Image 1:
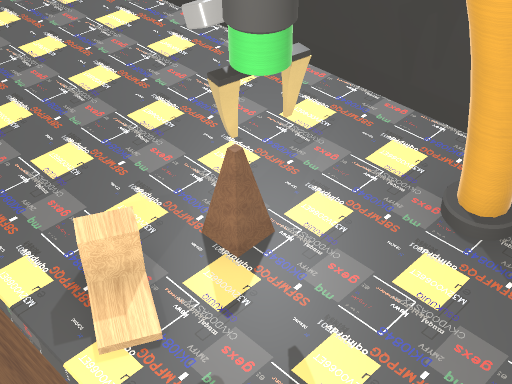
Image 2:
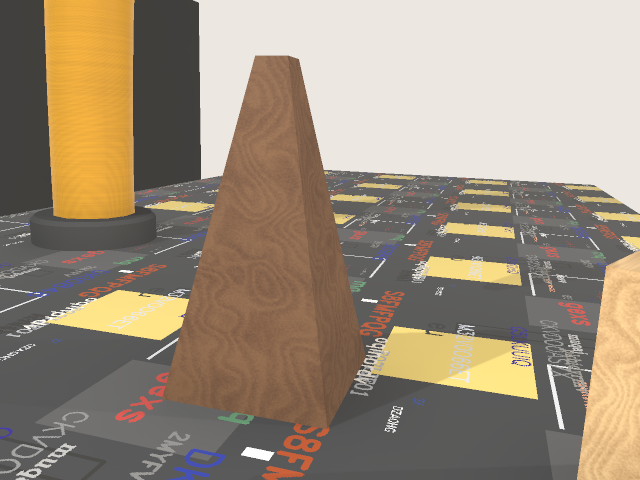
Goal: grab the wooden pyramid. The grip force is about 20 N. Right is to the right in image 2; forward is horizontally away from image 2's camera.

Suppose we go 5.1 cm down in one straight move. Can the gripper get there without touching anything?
Yes
